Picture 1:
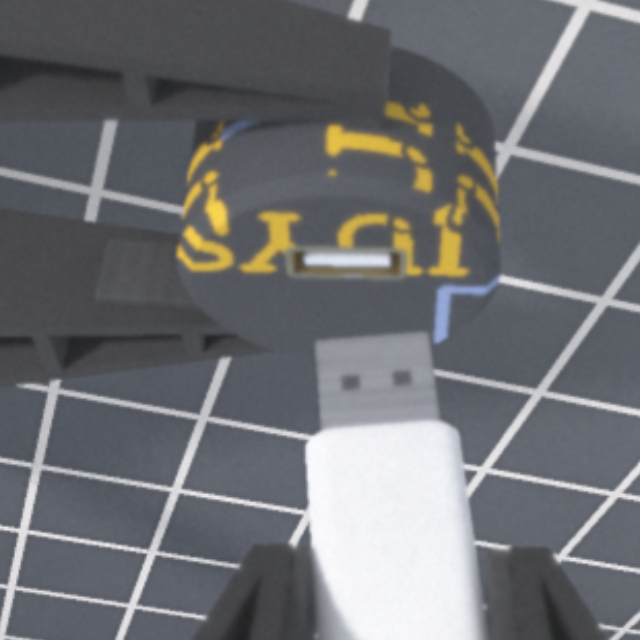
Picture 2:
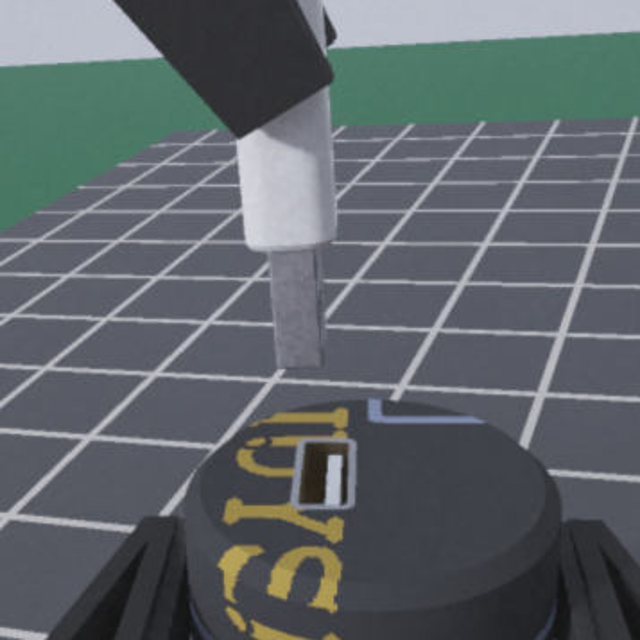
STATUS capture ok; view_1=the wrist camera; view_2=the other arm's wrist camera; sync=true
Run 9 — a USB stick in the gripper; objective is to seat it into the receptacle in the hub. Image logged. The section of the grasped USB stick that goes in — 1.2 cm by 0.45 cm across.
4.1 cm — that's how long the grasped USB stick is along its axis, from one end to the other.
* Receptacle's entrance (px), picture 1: (346, 263)
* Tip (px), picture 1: (372, 346)
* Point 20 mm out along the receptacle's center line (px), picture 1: (340, 420)
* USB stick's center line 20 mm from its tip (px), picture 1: (389, 517)
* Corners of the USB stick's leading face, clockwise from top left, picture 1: (314, 339), (428, 330), (427, 353), (317, 362)
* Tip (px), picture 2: (303, 349)
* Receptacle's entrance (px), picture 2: (324, 472)
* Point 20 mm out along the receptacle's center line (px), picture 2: (321, 289)
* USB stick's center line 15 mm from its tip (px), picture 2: (291, 203)
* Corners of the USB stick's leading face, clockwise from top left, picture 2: (284, 332), (326, 330), (323, 368), (277, 370)
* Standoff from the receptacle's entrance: 12 mm
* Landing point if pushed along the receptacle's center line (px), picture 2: (305, 456)
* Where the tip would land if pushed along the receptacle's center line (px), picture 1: (374, 252)
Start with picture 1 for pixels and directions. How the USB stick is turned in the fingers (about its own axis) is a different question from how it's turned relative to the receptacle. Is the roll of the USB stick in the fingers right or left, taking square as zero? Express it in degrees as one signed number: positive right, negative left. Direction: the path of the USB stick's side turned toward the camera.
-0.2
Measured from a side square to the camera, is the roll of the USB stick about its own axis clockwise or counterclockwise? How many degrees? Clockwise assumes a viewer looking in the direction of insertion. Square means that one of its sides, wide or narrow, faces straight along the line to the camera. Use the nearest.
2.2 deg clockwise
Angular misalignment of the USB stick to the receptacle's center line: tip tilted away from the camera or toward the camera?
Away
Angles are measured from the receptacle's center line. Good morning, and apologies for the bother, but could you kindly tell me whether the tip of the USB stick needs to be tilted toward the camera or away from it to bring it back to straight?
Toward
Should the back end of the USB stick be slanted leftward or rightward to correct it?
It should be slanted leftward.
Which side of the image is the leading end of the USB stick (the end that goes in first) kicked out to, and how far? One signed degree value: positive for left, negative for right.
6.0°
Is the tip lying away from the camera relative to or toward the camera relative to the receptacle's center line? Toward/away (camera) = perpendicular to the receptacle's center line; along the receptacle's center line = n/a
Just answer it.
Toward
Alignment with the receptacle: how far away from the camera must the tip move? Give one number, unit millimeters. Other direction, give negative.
2
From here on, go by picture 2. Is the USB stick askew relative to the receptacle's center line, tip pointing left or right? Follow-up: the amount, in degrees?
3.2 deg right
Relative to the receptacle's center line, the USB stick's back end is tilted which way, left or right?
Left
